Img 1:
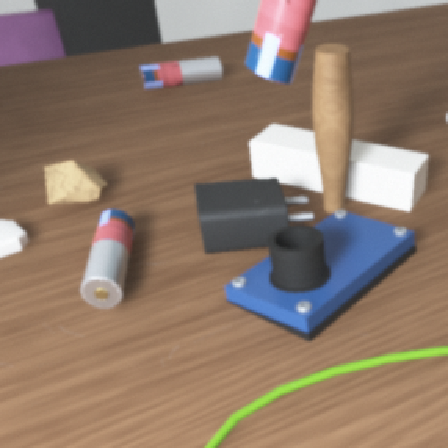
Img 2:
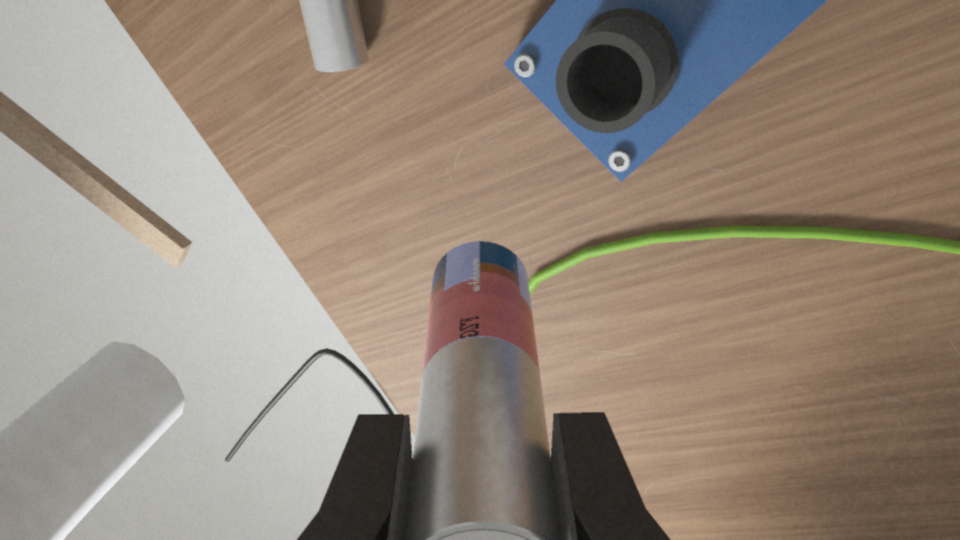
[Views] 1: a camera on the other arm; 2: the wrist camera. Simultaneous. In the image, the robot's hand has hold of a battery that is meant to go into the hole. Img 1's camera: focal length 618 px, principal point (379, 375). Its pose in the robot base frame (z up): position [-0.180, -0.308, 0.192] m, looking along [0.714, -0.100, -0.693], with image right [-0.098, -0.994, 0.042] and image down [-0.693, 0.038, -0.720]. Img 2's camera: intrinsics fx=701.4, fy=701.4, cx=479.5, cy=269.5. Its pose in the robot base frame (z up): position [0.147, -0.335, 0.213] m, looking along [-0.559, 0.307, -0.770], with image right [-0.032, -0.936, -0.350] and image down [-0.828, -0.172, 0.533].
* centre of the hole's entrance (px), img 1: (295, 238)
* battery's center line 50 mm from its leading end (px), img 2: (481, 479)
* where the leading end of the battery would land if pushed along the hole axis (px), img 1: (293, 256)
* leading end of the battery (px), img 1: (269, 73)
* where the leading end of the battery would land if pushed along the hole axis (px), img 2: (596, 144)
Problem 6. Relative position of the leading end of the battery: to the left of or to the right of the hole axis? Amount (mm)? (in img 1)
left, 2 mm
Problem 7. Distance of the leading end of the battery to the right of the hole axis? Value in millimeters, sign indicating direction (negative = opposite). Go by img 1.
-2
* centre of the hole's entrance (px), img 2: (603, 84)
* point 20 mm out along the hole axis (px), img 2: (581, 106)
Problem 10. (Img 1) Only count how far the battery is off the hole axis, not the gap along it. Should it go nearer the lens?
No
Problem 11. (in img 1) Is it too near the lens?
Yes
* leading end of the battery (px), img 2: (480, 282)
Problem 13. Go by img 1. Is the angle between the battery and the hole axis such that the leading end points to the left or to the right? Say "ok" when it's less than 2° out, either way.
left
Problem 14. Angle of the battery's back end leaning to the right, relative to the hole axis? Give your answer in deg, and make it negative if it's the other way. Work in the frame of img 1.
+25
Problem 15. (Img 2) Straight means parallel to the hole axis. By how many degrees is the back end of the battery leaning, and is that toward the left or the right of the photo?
24°, toward the right.
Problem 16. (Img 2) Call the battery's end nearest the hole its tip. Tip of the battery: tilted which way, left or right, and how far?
24° to the left
